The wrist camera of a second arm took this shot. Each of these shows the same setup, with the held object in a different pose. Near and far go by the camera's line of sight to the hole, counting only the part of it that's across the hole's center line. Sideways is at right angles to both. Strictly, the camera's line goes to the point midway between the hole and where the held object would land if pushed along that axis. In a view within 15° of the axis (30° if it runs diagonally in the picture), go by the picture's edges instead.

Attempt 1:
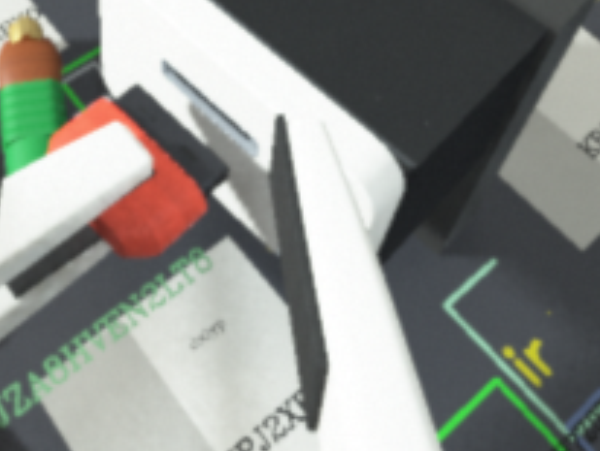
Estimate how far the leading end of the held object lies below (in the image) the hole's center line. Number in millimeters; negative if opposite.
0.0

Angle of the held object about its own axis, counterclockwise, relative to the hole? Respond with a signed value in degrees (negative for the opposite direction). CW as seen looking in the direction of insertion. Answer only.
0

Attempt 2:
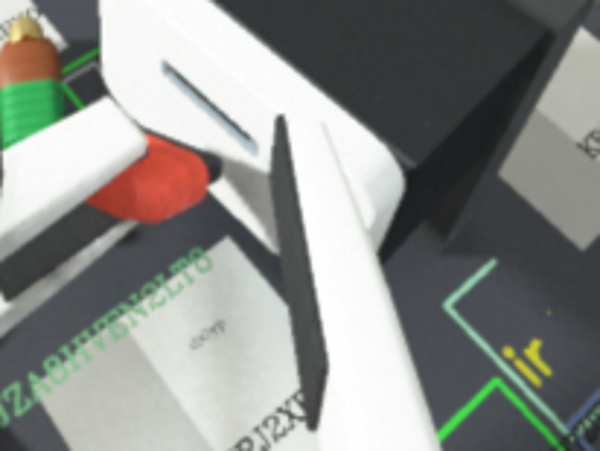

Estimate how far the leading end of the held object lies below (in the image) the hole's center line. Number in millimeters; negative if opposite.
1.2

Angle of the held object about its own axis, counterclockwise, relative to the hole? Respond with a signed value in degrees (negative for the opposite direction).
22

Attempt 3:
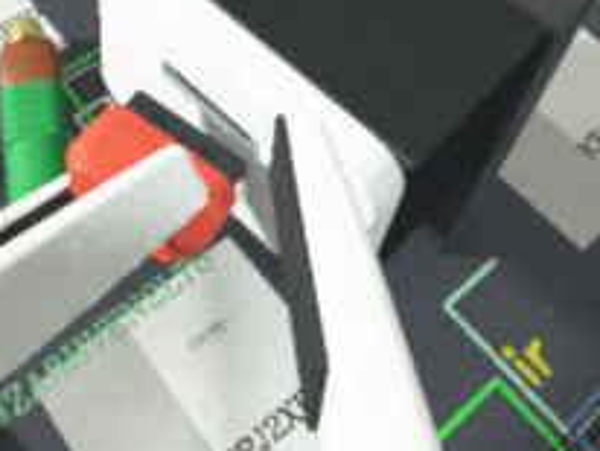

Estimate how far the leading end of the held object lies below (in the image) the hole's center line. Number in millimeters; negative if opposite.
2.0

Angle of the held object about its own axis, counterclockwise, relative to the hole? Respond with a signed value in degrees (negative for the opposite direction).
-5

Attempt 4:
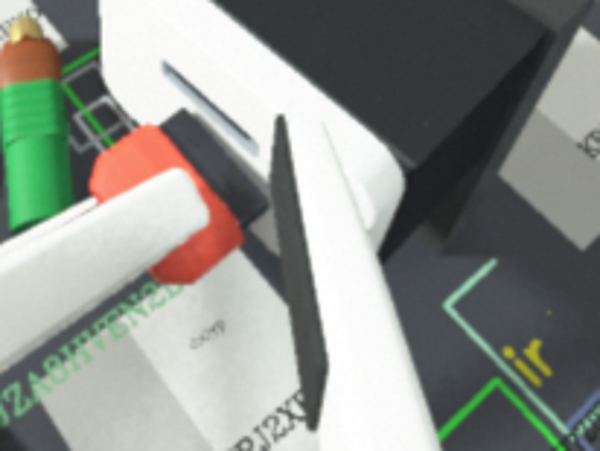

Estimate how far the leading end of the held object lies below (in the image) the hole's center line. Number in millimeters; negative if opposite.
12.4

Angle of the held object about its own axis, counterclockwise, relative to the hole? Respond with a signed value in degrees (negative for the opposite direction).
-1

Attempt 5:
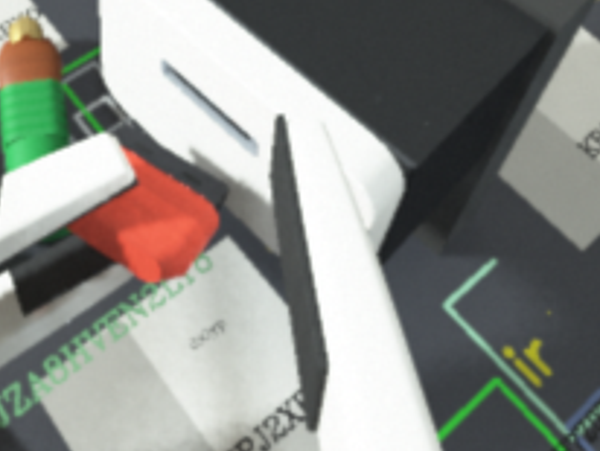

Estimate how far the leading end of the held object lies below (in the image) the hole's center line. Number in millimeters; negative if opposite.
5.0

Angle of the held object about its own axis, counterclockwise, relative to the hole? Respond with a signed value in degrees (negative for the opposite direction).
0

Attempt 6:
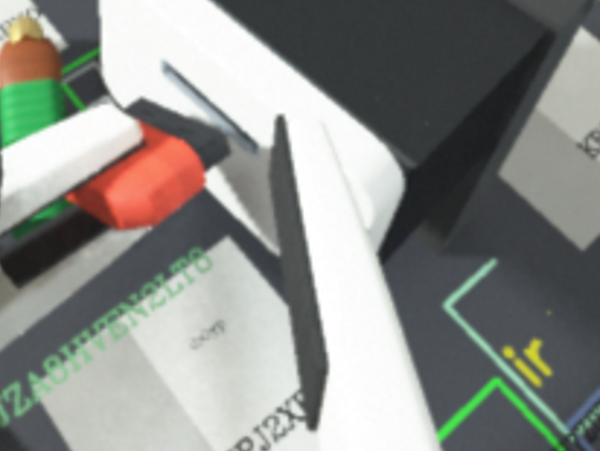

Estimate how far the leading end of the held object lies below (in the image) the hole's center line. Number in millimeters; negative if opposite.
-0.6

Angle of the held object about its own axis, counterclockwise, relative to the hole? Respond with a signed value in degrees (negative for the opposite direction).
30

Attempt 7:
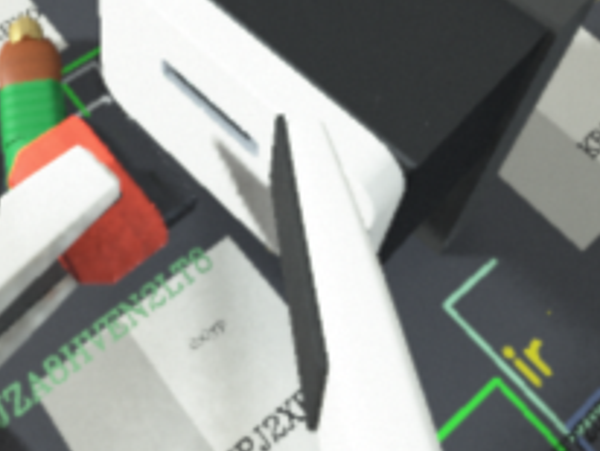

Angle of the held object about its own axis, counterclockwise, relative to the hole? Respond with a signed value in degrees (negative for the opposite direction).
0

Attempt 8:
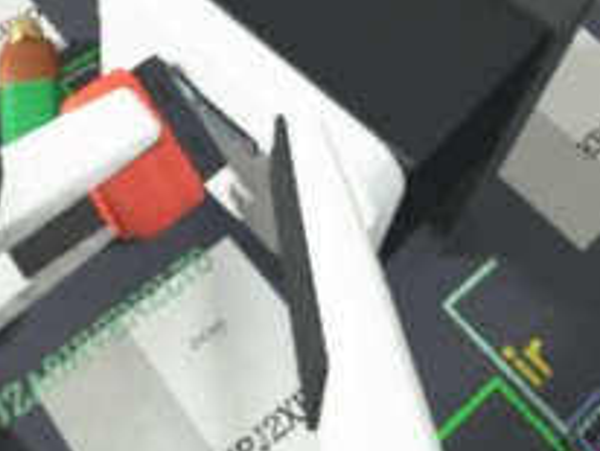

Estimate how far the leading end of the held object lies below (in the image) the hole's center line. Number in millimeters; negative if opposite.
-2.5

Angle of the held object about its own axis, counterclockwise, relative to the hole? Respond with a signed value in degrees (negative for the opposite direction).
-30
